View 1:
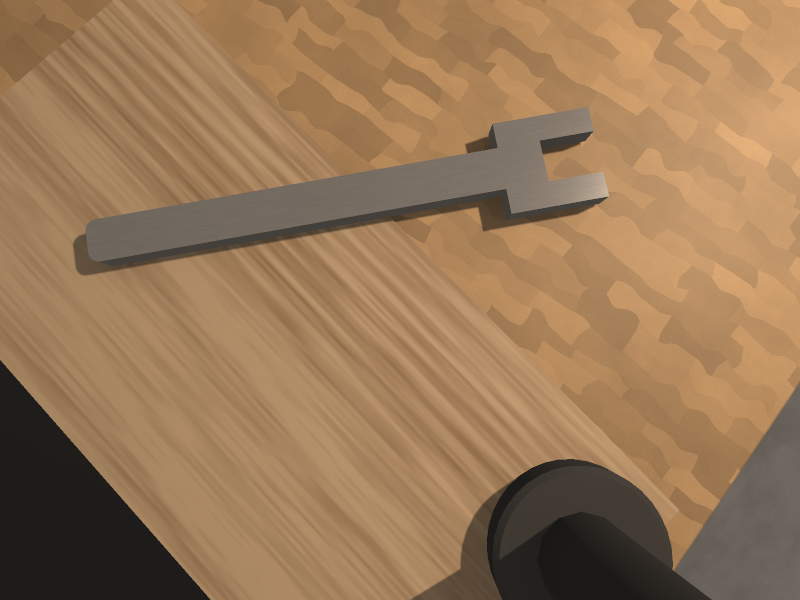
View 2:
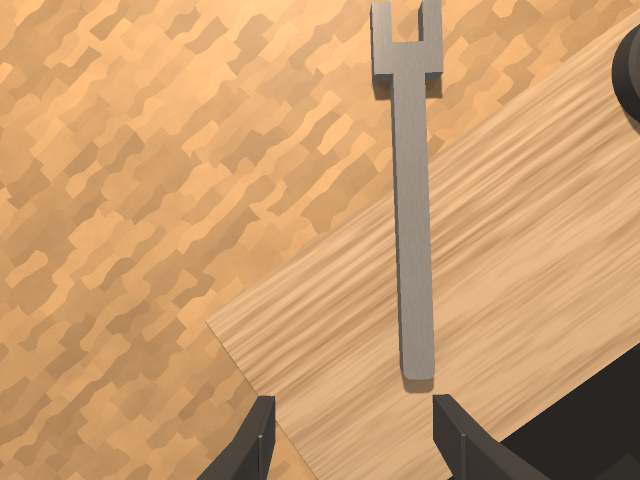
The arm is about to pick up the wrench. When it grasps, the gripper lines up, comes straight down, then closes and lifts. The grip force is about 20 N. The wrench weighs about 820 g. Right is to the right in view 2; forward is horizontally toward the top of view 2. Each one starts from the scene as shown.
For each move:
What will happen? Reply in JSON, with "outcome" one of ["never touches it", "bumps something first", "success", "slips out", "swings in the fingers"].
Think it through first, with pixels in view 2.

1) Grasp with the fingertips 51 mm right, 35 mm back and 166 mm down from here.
Open fingertips: (367, 366) and (438, 365)
Their height above the table: 3 mm
Way in: clear.
The fingers overlap it by 11 mm from their tips.
Width at the pads: 23 mm
Once gripped, the pads press on it head-on.
Weight: about 820 g
Center of mass: (410, 173), 149 mm horizontally from the middle of where it's gripped
That's more twist than the pads can resist.
Answer: {"outcome": "swings in the fingers"}

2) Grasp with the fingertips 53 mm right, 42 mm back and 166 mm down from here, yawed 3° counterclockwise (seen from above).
Open fingertips: (370, 377) and (440, 373)
Their height above the table: 4 mm
Way in: clear.
The fingers overlap it by 10 mm from their tips.
Width at the pads: 23 mm
Once gripped, the pads press on it head-on.
Weight: about 820 g
Center of mass: (410, 173), 152 mm horizontally from the middle of where it's gripped
That's more twist than the pads can resist.
Answer: {"outcome": "swings in the fingers"}
